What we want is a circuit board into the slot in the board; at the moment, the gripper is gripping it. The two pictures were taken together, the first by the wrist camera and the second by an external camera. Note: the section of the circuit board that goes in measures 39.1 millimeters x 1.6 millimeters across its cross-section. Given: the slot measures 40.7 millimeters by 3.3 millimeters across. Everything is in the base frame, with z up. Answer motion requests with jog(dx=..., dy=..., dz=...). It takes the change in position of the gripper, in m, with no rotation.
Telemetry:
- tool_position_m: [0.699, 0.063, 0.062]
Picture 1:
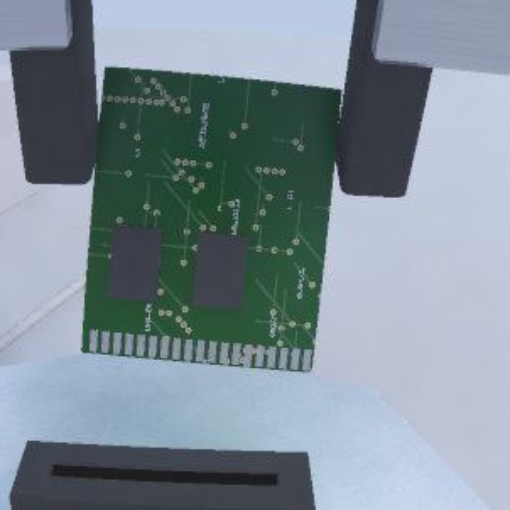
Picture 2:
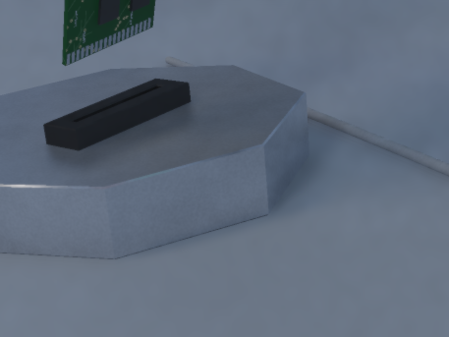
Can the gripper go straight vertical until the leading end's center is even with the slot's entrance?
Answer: jog(dx=0.000, dy=0.000, dz=-0.021)
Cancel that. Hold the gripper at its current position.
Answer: jog(dx=0.000, dy=0.000, dz=0.000)
